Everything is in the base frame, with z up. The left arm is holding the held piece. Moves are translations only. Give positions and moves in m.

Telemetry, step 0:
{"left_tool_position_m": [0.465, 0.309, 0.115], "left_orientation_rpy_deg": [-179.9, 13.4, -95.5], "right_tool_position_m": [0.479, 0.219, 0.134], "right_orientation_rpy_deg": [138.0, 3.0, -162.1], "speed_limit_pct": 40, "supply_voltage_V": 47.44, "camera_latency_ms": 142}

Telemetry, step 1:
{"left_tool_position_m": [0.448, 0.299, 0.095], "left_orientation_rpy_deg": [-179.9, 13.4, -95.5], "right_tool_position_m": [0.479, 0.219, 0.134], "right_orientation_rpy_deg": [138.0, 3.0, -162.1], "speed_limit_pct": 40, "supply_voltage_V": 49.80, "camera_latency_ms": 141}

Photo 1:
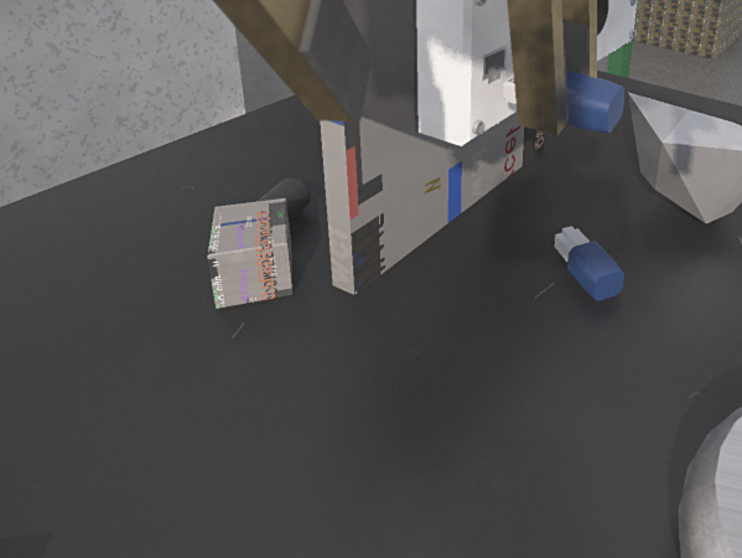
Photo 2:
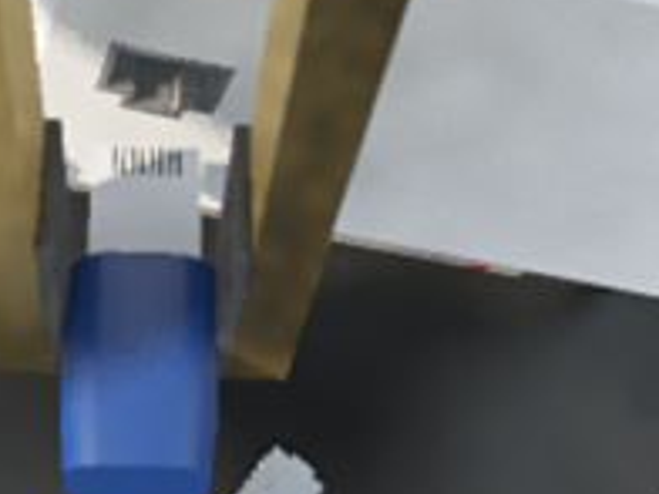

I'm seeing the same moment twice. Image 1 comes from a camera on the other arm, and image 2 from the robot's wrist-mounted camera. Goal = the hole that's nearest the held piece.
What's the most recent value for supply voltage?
49.80 V
